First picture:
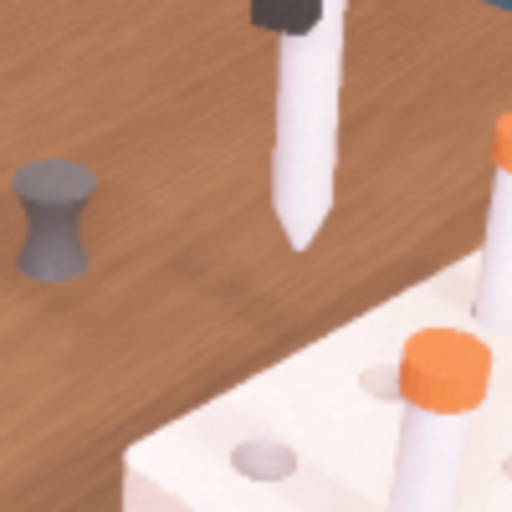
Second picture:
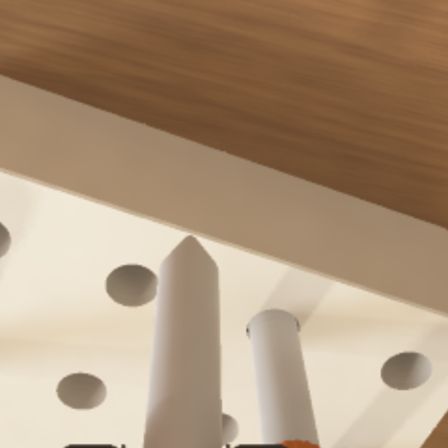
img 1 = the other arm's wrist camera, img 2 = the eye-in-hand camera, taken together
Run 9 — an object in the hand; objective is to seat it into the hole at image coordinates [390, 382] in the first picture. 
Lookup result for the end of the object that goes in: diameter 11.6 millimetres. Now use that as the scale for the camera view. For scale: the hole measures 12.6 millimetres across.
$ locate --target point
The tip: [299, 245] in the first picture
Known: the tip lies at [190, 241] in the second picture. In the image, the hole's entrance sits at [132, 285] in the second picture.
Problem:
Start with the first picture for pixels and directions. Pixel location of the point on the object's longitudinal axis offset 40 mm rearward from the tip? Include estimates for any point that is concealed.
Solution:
[309, 69]
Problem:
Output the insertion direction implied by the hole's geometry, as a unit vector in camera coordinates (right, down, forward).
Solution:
[-0.09, 0.86, 0.51]
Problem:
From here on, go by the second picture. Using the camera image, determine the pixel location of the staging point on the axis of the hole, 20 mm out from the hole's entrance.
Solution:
[128, 349]
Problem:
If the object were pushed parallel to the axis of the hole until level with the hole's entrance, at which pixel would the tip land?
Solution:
[188, 193]
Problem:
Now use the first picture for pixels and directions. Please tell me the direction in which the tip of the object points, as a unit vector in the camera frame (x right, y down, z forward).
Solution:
[-0.05, 0.85, 0.53]
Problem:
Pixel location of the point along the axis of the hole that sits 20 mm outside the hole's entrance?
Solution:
[402, 298]
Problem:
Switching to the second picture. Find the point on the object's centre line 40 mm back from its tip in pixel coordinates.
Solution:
[184, 394]
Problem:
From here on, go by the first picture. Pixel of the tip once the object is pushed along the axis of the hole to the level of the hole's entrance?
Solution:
[292, 314]
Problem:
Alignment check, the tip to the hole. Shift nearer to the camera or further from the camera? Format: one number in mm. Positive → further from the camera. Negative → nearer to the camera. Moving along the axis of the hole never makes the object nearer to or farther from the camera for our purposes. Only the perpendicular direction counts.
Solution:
-19
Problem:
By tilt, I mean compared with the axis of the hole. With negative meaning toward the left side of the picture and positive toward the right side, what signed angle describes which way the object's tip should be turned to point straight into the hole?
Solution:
-2°
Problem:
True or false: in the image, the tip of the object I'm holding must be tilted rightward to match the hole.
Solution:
False
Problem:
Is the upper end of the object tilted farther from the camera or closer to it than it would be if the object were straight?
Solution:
closer
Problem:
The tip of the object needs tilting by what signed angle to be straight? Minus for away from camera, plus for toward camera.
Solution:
+2°
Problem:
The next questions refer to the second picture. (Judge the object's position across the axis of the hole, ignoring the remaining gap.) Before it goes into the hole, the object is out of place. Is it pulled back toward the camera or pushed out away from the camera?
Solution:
Pulled back
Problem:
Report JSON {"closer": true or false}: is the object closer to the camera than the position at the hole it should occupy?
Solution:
{"closer": true}
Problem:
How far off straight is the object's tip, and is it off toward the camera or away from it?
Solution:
2°, away from the camera
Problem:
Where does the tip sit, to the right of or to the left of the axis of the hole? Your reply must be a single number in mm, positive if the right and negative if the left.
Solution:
12
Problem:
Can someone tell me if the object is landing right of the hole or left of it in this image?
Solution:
It's landing right of it.
